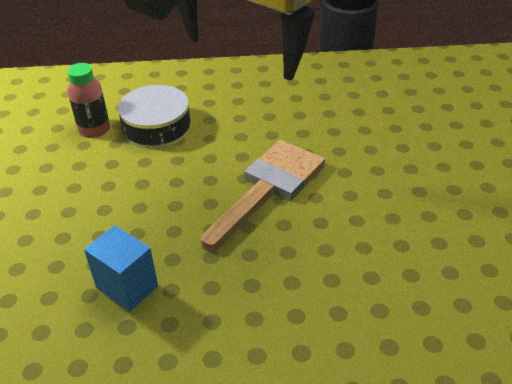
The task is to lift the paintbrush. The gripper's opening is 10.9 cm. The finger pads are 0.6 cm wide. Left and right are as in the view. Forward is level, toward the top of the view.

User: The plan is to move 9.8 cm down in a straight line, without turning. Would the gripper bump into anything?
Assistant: No
